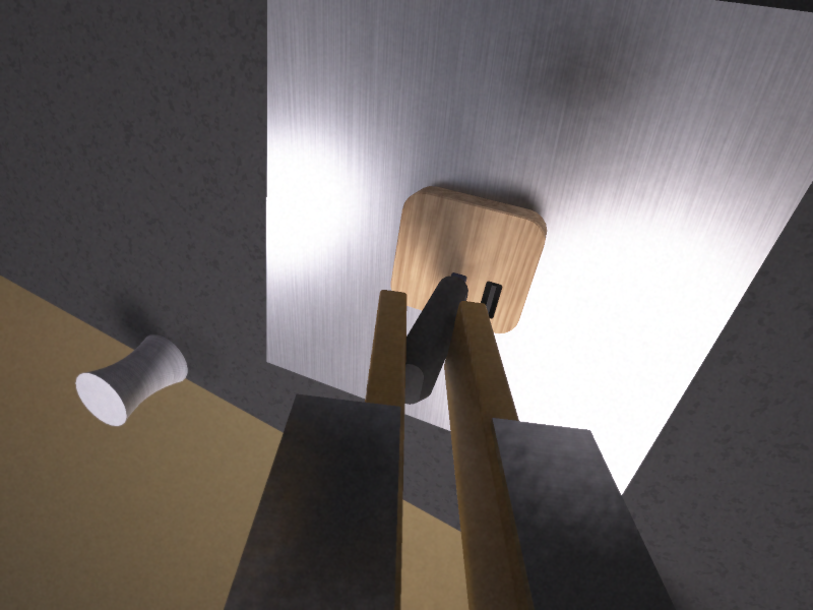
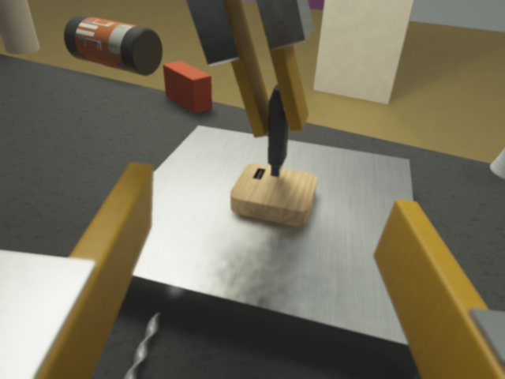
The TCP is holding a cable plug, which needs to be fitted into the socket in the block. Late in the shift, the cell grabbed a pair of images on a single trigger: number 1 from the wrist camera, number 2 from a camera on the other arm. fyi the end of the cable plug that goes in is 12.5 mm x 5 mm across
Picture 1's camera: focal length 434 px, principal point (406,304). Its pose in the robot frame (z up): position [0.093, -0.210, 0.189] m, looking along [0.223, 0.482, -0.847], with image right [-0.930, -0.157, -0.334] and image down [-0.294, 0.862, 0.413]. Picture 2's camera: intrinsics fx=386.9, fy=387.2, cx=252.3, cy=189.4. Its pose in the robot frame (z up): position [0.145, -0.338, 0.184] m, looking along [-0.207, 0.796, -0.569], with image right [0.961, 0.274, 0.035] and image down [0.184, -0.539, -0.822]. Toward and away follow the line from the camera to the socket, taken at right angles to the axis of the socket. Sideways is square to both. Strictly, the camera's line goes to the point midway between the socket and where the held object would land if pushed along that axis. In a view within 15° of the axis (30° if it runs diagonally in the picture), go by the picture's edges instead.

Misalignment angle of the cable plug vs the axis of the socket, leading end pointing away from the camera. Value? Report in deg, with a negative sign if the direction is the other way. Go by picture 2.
-1

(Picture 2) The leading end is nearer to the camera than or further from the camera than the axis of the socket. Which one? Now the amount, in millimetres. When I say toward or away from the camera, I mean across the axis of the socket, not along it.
4.2 mm nearer

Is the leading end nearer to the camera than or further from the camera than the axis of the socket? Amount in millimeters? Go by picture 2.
4.2 mm nearer

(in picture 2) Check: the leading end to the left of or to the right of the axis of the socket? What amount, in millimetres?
10.1 mm right

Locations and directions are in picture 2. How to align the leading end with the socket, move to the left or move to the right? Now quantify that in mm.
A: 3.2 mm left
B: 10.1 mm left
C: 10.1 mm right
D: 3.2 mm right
B

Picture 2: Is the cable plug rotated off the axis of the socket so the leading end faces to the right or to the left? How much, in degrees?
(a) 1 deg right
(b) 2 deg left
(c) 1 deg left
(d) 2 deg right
d
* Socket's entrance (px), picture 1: (489,300)
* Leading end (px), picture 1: (455,291)
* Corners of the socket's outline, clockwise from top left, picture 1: (486,280), (503,285), (492,319), (477,314)
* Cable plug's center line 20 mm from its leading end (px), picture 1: (440,320)
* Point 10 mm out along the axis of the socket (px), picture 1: (484,313)
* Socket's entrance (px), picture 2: (259,173)
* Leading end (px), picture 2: (276,171)
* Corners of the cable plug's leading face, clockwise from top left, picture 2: (275,165), (283,167), (278,177), (270,176)
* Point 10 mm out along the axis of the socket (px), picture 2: (260,159)
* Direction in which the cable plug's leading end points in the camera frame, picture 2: [0.00, 0.84, 0.55]
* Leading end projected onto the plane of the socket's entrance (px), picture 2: (276,178)
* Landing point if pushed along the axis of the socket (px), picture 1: (459,285)

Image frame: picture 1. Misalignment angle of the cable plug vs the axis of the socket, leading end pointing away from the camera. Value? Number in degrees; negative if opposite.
0
